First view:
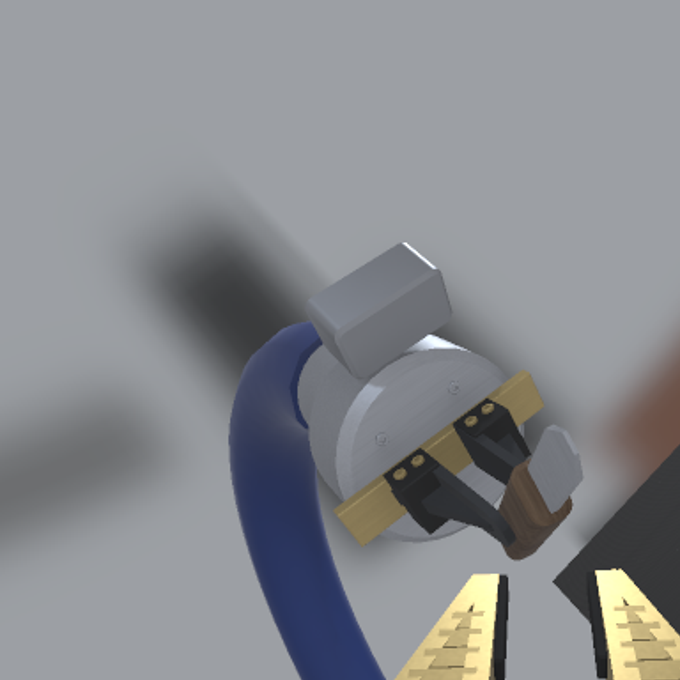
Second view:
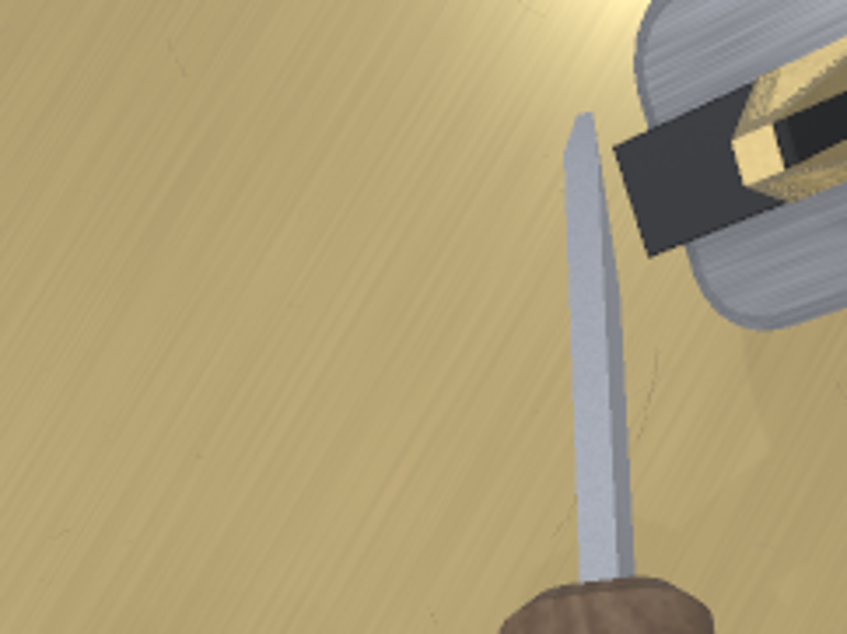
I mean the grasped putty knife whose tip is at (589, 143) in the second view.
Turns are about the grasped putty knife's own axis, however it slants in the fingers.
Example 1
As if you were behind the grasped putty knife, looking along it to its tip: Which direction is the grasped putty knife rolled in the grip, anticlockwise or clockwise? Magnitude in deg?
Anticlockwise, 13.2°
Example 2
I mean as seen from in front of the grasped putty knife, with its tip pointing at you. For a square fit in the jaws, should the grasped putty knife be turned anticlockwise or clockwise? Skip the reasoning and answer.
Anticlockwise
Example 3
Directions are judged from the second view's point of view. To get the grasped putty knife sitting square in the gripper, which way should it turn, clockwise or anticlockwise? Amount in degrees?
Clockwise, 13.2°
